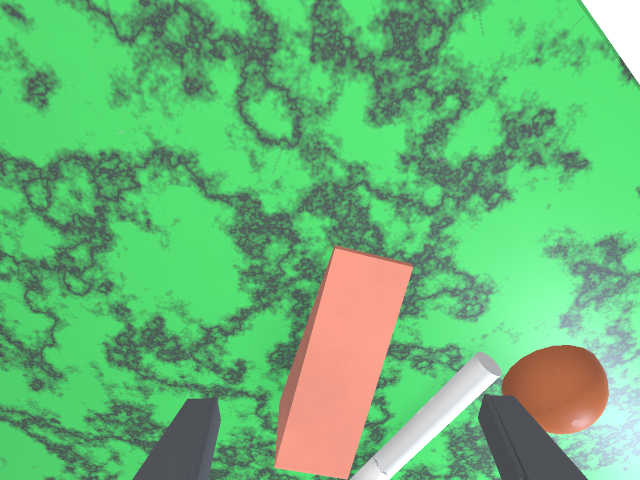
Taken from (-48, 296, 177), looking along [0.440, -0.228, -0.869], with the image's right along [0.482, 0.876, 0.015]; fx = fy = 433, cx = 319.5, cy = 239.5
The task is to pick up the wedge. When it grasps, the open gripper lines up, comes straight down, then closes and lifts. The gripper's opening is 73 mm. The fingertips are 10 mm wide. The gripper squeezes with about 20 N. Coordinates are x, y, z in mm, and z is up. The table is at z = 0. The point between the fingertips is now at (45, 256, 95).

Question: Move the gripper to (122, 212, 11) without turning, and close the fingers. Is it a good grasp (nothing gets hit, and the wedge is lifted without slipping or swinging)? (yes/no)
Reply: yes

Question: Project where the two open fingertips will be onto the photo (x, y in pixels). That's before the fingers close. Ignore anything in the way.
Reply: (265, 390) and (397, 389)

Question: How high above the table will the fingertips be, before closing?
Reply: 11 mm

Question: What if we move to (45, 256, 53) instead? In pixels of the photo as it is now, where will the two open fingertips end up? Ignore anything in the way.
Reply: (241, 311) and (441, 310)

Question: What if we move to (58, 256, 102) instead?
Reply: (241, 457) and (503, 454)
